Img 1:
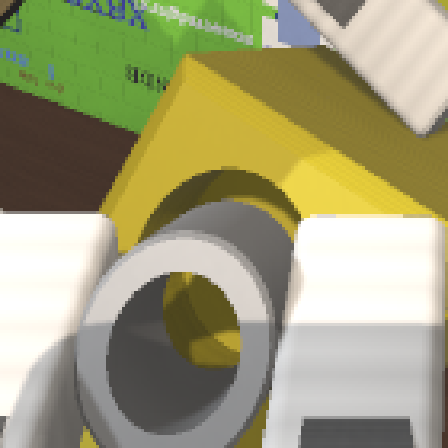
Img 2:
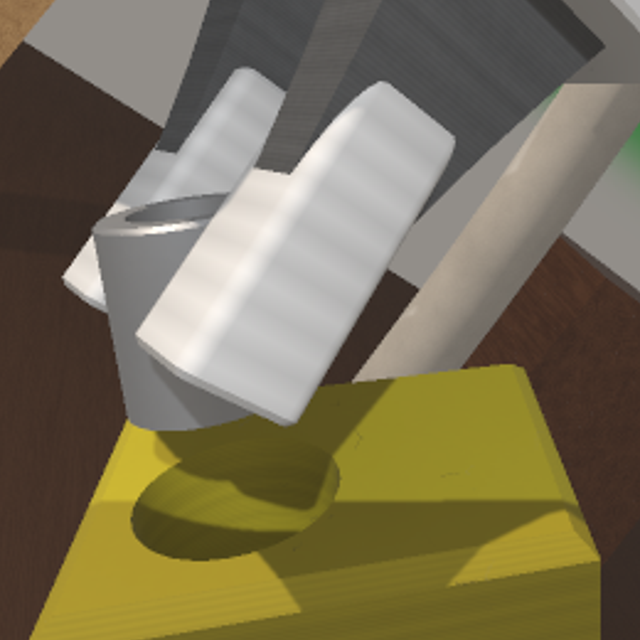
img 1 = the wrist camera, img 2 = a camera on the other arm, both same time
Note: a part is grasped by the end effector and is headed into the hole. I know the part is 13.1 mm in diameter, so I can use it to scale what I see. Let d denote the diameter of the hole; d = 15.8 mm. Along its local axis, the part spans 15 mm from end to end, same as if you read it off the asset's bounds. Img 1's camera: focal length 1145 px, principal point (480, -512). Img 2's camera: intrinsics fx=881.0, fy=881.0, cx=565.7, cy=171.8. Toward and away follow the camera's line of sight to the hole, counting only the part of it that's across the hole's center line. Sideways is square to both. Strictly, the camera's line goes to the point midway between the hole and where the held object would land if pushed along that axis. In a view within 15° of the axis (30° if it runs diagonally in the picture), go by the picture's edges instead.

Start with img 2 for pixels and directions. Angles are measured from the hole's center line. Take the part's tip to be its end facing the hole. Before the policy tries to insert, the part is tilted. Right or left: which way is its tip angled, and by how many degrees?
Right, 2 degrees
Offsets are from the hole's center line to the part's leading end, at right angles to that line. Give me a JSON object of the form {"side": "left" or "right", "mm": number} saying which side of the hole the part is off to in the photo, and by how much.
{"side": "left", "mm": 0.7}
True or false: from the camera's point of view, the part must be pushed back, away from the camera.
False
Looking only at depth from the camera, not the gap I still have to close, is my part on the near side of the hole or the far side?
It's on the far side.
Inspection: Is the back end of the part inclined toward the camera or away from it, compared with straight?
The back end is inclined 7° away from the camera.
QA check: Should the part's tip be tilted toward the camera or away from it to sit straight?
The tip should be tilted 7° away from the camera.
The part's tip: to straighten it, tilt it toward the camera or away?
Away, by 7°.
